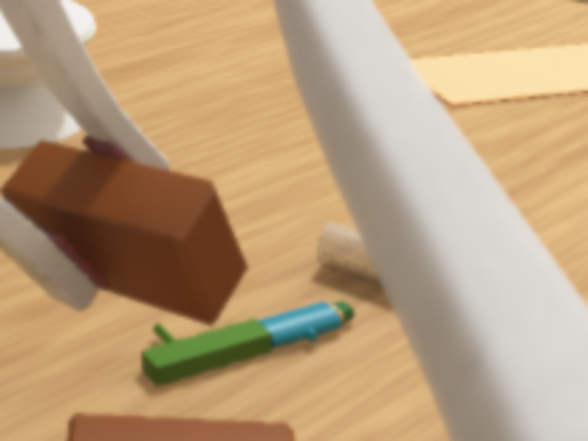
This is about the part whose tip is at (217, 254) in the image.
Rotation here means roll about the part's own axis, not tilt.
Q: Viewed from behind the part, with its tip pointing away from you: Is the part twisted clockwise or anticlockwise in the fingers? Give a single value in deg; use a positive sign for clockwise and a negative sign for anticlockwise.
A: -14
